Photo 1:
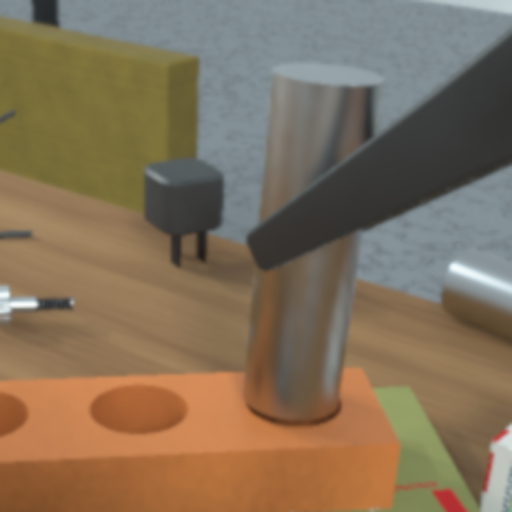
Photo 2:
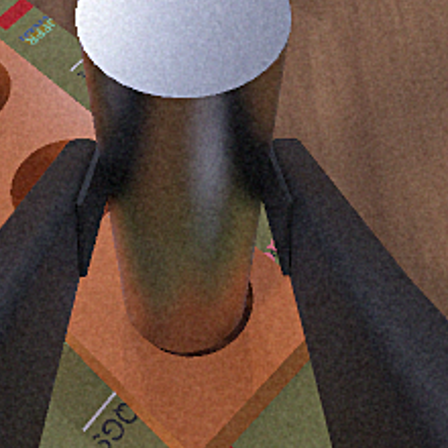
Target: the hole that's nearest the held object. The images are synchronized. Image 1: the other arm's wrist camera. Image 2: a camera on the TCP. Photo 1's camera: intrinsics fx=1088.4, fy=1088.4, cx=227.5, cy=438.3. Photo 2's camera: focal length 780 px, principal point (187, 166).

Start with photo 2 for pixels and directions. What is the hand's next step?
Tilt the held object's upper end 4 degrees to the left, pivoting on its tip. Move the held object 1.4 mm to the right. Then slide it straight in.
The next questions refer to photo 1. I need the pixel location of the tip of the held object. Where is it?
(290, 397)
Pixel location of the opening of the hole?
(293, 402)
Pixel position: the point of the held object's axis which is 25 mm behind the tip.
(300, 314)
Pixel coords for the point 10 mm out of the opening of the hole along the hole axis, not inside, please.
(295, 371)
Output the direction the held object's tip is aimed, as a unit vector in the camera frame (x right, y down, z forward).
[-0.08, 0.87, 0.48]
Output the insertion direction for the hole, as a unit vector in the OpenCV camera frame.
[-0.03, 0.85, 0.53]
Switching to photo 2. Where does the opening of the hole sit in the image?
(191, 297)
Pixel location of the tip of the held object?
(184, 292)
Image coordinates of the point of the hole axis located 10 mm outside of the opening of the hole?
(188, 278)
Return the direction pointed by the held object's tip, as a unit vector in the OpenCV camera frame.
[0.00, 0.54, 0.84]
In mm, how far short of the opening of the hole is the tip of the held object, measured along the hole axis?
2.0 mm
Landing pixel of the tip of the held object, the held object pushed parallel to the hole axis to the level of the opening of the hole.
(185, 296)
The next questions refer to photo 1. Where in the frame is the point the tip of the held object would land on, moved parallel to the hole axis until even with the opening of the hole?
(290, 403)
